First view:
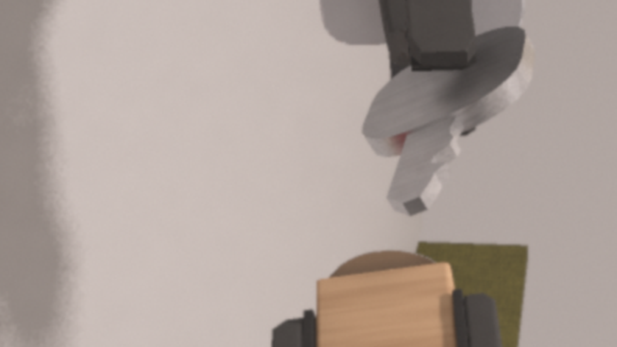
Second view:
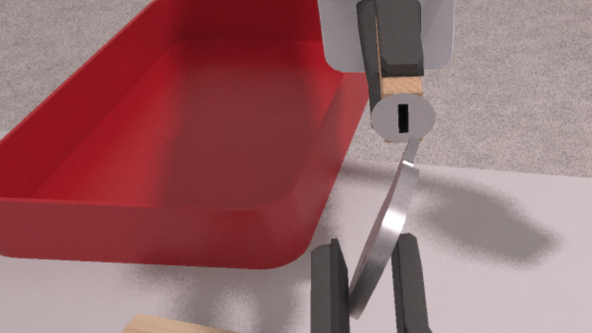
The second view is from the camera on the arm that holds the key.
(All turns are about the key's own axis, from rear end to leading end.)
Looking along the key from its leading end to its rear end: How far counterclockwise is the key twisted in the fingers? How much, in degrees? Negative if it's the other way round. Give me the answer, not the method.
29
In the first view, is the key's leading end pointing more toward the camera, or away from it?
toward
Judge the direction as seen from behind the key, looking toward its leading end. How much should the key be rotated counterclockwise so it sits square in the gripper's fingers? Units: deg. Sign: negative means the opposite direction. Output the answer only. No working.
29
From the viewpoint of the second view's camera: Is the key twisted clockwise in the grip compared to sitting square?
yes
